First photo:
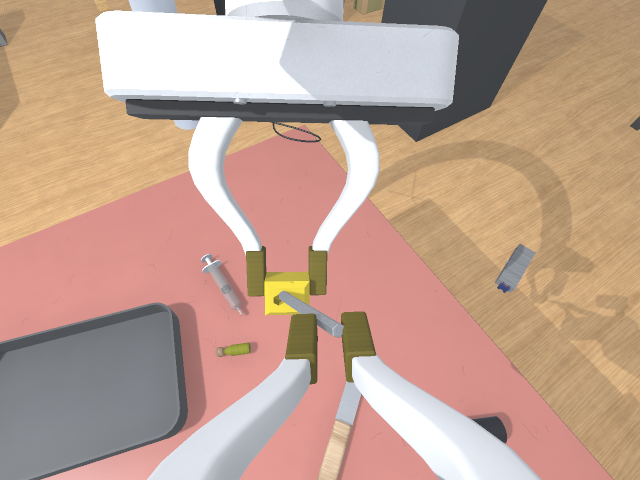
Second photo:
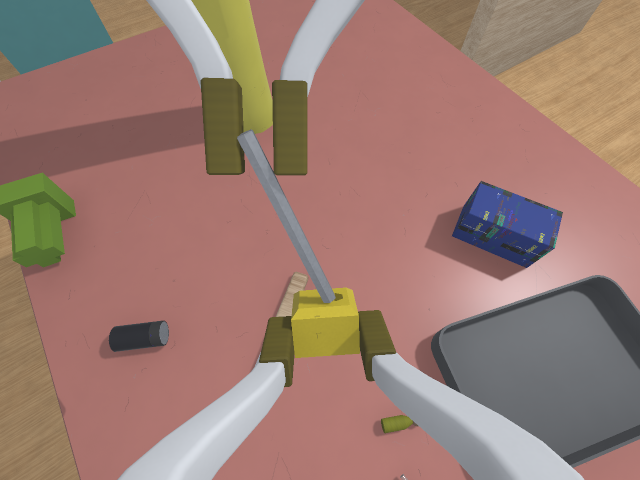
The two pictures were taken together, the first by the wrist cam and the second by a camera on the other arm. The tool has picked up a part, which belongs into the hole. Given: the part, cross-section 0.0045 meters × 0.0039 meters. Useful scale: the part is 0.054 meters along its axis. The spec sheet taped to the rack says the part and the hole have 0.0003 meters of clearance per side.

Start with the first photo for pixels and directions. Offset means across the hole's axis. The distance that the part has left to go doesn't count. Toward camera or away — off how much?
3 mm toward the camera.

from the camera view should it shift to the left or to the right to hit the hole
to the left

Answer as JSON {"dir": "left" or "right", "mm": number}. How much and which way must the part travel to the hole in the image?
{"dir": "left", "mm": 2}

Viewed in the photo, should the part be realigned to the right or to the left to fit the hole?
Left

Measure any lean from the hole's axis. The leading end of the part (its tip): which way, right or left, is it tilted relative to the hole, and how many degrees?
Left, 18°

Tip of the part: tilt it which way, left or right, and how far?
18° to the right

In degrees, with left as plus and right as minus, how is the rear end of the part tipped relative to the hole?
-18°

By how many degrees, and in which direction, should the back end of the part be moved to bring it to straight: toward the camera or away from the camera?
11°, away from the camera

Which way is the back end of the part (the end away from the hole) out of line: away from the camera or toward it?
Toward it
